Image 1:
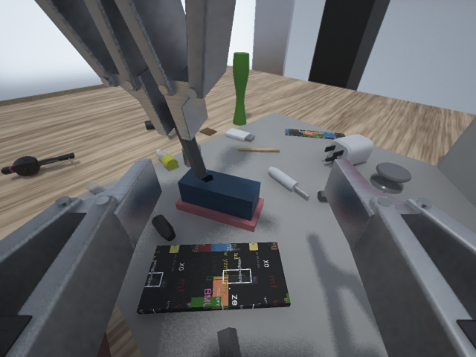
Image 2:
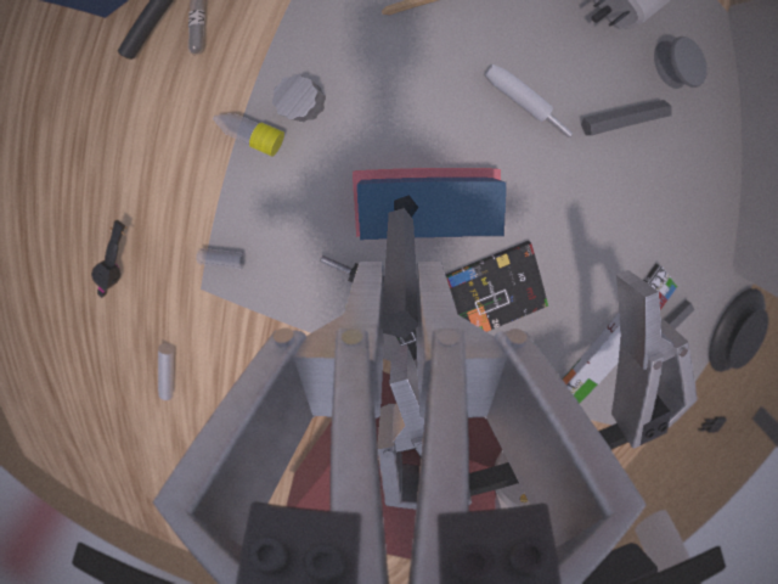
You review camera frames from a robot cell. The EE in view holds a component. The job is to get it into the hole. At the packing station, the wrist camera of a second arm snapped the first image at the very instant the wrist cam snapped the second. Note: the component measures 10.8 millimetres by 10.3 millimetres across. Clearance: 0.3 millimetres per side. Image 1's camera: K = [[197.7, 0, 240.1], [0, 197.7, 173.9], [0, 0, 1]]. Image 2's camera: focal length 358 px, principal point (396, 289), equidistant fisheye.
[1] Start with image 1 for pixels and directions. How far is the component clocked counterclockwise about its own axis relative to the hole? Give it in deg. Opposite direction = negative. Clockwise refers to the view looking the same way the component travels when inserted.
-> -2

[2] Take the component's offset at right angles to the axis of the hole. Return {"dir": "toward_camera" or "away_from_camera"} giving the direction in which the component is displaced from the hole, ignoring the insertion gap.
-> {"dir": "toward_camera"}

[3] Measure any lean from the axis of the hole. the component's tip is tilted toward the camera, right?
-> no

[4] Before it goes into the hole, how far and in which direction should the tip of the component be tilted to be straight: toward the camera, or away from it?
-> 12° toward the camera

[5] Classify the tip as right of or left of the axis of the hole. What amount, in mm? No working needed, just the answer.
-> 4 mm left

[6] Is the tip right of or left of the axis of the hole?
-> Left

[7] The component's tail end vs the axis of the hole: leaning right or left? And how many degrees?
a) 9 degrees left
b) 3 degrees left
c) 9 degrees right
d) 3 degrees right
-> a

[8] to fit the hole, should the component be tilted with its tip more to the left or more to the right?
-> left
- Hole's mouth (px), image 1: (207, 178)
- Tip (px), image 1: (201, 174)
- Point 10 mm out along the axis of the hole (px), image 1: (206, 168)
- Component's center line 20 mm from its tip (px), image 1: (195, 157)
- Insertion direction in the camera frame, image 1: [-0.03, 0.78, 0.62]
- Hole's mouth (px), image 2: (405, 207)
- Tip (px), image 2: (399, 219)
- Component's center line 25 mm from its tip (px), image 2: (399, 250)
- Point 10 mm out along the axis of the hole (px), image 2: (406, 211)
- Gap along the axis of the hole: 7 mm
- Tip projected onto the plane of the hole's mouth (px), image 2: (399, 216)
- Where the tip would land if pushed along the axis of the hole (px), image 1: (202, 180)
